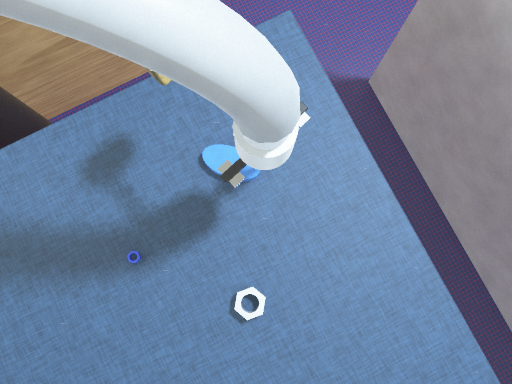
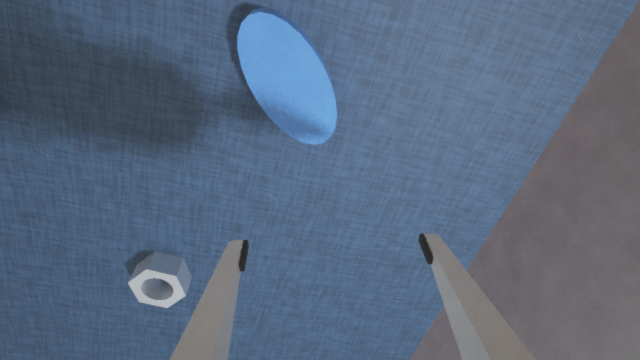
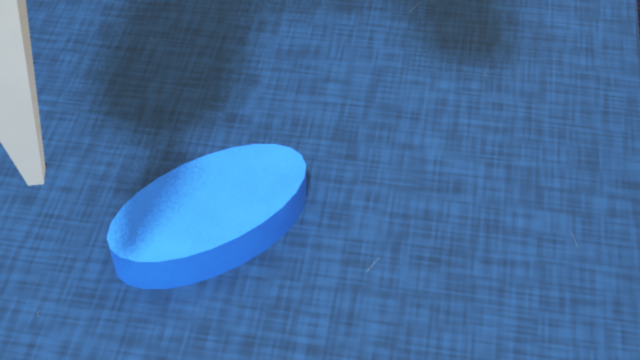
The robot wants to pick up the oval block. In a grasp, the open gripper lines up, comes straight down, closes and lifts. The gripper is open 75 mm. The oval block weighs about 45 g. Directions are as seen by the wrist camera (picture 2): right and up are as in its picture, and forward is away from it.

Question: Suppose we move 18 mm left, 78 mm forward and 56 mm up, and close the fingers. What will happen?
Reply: It slips out as the fingers close.
